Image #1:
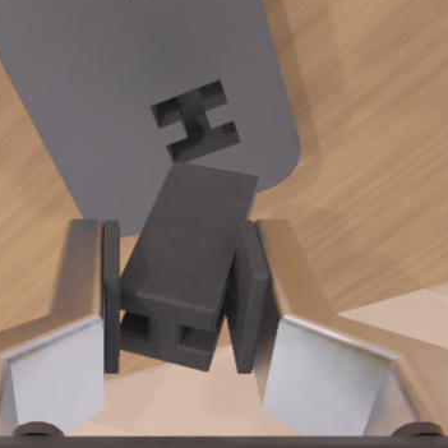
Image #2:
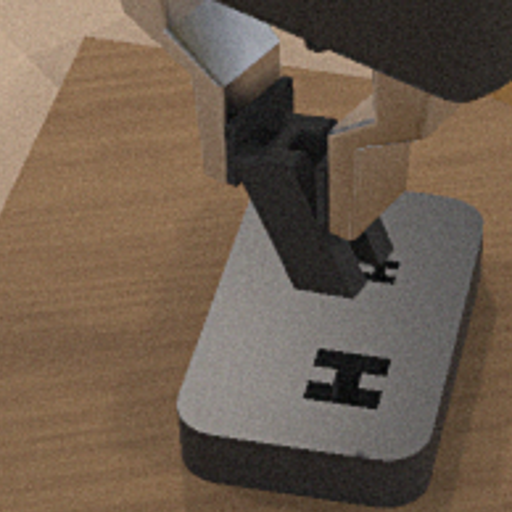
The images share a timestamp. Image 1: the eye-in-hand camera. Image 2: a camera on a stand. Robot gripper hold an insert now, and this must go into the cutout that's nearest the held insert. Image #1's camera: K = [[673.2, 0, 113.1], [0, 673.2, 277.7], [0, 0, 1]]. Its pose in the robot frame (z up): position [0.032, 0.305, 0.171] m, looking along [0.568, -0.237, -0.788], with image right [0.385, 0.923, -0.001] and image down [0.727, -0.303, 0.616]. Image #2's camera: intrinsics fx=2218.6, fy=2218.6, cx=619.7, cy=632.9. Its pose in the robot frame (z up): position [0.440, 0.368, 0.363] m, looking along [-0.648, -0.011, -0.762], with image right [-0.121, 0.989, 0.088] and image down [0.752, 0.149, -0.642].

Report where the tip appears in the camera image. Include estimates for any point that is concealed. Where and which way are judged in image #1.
(212, 199)
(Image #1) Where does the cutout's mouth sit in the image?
(196, 124)
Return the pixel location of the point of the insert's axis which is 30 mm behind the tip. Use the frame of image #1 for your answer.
(169, 315)
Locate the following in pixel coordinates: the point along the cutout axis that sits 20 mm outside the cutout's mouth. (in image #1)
(205, 168)
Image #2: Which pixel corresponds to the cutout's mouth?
(347, 378)
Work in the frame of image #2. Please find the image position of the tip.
(345, 271)
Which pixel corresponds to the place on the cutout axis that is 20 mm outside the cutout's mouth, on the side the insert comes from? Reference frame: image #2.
(347, 308)
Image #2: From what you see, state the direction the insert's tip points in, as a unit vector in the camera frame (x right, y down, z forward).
[0.27, 0.65, 0.71]
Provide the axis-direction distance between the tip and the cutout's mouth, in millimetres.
30.7 mm
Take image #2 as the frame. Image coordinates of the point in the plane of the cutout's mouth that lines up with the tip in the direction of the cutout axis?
(346, 381)
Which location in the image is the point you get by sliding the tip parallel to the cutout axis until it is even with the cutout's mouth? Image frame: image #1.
(197, 128)
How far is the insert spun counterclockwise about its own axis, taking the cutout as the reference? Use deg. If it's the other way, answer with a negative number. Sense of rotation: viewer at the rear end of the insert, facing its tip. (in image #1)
-23
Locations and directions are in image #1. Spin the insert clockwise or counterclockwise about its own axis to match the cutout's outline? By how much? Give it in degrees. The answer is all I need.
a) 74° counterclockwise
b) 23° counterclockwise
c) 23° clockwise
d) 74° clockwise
b
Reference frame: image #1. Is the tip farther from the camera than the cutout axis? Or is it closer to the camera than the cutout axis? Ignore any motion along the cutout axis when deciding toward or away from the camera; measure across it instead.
Farther
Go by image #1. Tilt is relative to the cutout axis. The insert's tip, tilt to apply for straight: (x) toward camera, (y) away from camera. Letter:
y
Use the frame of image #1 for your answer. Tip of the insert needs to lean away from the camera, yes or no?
Yes
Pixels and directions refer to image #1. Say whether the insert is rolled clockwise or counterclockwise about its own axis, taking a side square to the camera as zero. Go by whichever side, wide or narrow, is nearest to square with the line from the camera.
Counterclockwise
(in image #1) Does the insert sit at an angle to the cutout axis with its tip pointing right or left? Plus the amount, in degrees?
Right, 21°
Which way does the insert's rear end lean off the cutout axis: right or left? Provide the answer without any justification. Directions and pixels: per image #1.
Left
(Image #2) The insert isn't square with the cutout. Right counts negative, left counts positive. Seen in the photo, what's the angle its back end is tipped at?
20°
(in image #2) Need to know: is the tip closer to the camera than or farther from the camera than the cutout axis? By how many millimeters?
Closer, 0.8 mm
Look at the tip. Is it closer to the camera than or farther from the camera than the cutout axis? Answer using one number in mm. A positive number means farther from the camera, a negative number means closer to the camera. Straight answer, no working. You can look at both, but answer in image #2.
-0.8
